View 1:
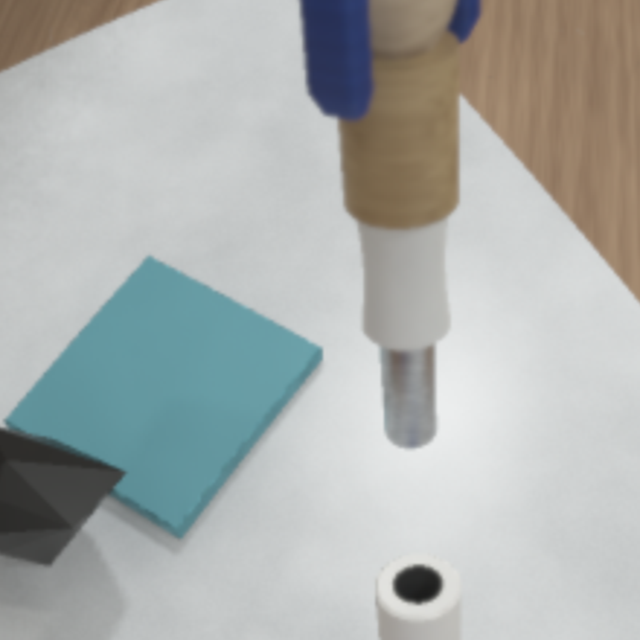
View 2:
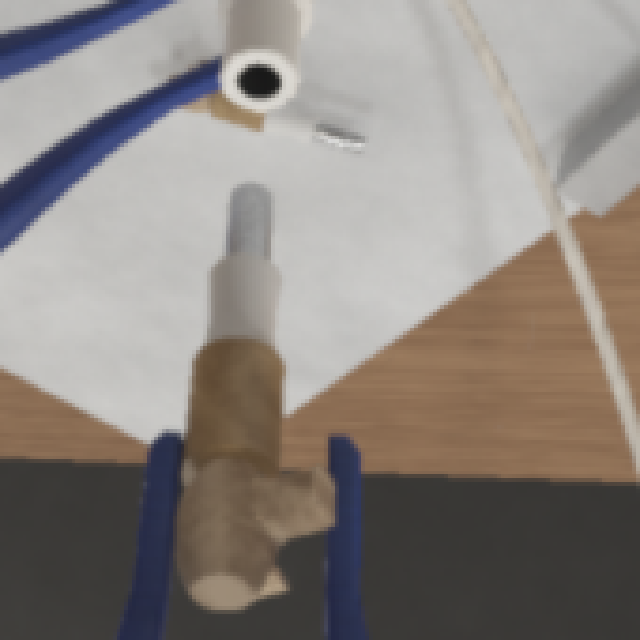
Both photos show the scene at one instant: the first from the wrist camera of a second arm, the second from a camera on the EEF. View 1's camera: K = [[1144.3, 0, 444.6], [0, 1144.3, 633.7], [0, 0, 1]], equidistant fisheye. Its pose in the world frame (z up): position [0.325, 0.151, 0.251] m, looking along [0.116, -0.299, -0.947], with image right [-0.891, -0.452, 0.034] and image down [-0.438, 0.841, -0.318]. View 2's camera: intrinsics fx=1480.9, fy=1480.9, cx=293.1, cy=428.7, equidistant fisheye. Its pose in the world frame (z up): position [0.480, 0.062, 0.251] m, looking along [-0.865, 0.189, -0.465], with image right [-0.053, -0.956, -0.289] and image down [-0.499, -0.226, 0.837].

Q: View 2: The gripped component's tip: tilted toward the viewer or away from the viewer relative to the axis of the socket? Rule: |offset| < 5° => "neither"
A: neither
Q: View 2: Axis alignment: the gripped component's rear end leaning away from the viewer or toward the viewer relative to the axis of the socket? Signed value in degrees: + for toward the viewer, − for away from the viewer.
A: 0
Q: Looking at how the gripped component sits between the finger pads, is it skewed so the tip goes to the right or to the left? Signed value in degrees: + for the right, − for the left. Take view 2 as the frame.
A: 0
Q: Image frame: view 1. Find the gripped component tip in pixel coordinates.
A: (411, 432)
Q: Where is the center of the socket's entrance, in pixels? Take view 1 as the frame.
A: (417, 584)
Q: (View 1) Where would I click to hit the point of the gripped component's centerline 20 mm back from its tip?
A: (404, 261)
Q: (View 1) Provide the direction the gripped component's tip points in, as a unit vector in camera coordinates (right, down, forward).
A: [0.01, 0.60, 0.80]
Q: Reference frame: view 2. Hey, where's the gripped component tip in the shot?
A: (251, 199)
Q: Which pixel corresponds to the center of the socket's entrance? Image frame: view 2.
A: (259, 81)
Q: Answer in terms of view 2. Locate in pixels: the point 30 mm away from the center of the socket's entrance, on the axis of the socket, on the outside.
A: (246, 242)
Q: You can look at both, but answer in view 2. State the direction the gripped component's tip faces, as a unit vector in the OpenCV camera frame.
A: [0.03, -0.76, 0.65]
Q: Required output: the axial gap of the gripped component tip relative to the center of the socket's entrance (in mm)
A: 23
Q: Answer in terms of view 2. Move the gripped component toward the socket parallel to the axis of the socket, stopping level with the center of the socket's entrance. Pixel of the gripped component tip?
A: (260, 80)
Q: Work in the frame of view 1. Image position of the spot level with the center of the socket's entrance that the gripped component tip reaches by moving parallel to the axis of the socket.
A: (417, 582)
